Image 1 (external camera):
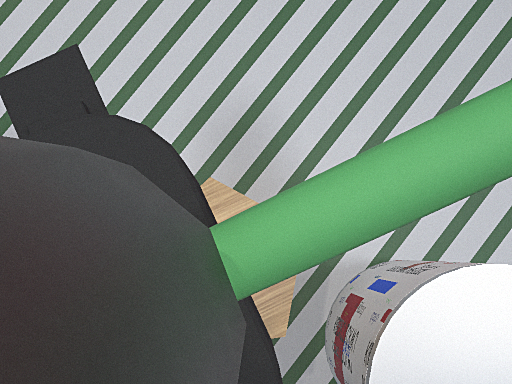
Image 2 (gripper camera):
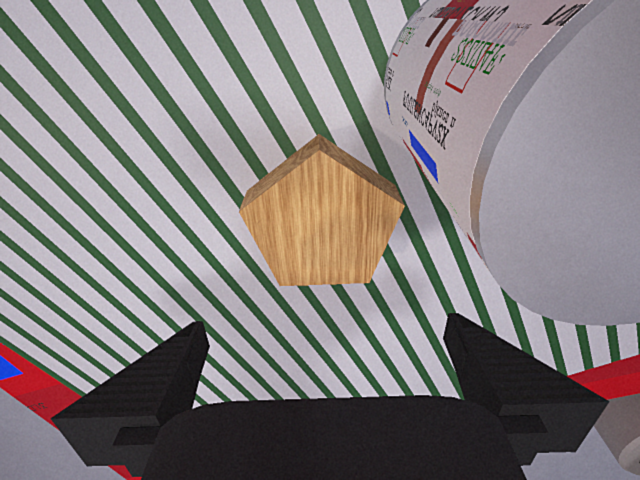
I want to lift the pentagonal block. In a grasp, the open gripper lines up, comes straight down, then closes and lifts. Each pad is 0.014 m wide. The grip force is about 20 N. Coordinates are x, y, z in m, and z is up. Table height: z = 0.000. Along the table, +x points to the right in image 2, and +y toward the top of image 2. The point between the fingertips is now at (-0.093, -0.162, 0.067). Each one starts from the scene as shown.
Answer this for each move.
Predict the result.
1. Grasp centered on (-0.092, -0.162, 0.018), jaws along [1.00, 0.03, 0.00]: It's held firmly, and lifts cleanly.
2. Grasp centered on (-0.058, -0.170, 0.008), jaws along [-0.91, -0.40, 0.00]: A finger catches its edge, and pushes it aside.
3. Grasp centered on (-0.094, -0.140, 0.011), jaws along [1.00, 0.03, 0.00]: It's held firmly, and lifts cleanly.
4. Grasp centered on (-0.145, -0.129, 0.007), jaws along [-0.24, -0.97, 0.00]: The fingers miss it, and close on air.
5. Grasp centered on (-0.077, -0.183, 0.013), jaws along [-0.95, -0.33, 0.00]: It slips out as the fingers close.
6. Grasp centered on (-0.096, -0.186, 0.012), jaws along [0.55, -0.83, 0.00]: A finger hits the pentagonal block on the way in.
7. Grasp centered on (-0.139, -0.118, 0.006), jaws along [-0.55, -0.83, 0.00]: The fingers miss it, and close on air.
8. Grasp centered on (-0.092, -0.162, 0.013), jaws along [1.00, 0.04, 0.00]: It's held firmly, and lifts cleanly.
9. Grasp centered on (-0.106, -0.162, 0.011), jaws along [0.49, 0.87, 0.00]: A finger hits the can on the way in.
